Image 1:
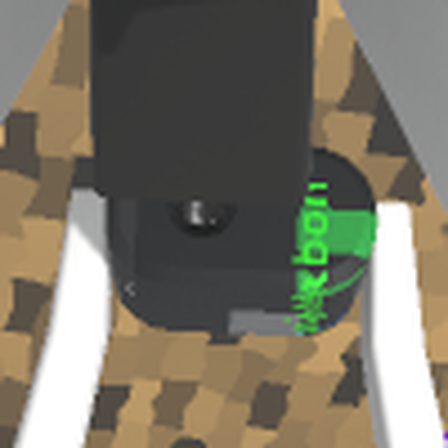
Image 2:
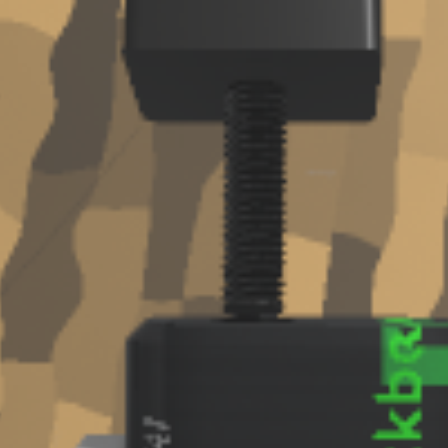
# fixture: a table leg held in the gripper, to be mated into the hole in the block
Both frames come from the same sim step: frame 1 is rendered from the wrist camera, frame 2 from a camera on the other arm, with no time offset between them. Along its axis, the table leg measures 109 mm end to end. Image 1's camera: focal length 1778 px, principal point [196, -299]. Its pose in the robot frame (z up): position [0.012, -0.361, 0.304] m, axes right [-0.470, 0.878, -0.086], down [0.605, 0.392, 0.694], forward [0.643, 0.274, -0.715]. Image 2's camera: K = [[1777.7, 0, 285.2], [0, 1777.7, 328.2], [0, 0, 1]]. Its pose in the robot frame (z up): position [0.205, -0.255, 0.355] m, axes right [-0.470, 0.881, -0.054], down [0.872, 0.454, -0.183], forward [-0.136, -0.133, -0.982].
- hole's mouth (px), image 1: [201, 204]
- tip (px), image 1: [201, 203]
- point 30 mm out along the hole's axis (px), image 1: [203, 124]
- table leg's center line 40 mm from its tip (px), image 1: [205, 6]
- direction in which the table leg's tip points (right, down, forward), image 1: [-0.01, 0.71, 0.71]
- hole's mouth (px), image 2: [253, 319]
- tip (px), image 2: [253, 311]
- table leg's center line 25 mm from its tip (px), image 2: [256, 49]
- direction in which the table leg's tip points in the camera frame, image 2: [-0.01, 0.99, -0.17]
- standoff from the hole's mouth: 0.7 mm
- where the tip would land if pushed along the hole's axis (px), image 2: [253, 319]
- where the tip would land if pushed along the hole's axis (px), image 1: [201, 205]
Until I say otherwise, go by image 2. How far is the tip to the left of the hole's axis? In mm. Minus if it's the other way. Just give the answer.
0.0
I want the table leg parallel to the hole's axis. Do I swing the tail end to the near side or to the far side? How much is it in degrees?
near side, 14°
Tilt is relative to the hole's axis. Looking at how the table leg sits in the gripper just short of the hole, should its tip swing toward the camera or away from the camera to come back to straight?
Its tip should swing 14° away from the camera.
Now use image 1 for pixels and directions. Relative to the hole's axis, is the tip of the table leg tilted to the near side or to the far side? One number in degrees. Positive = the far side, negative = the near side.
-14
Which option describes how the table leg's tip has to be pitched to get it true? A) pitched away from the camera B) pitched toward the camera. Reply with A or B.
A
